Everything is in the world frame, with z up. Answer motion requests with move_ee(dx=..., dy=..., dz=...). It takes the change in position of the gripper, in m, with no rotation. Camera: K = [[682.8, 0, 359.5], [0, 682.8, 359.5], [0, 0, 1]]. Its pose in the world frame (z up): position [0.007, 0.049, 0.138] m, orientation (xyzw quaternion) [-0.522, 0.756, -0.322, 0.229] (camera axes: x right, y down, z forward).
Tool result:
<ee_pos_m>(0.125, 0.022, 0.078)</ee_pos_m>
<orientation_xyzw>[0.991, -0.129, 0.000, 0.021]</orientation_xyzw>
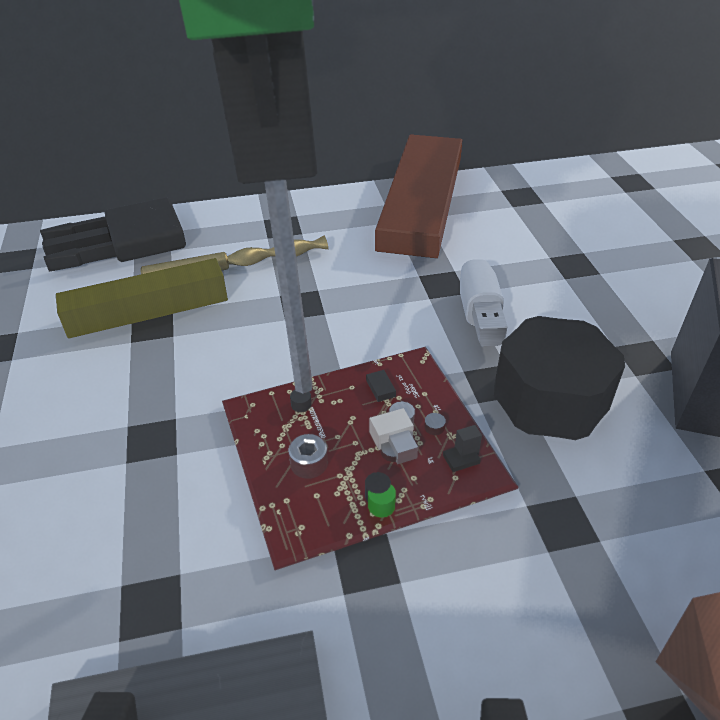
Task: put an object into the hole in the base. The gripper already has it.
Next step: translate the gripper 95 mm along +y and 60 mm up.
move_ee(dx=0.000, dy=0.095, dz=0.060)
